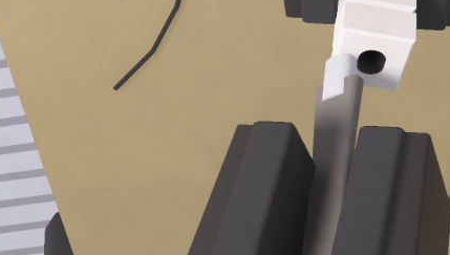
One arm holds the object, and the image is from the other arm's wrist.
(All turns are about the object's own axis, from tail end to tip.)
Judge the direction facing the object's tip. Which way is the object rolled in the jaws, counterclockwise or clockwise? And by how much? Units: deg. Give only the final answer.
22° clockwise

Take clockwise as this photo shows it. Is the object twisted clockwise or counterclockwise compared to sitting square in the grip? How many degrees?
22° counterclockwise

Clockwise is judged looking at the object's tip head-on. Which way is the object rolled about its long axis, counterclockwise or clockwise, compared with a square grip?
Clockwise

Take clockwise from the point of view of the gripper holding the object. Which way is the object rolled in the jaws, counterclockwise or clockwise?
Counterclockwise
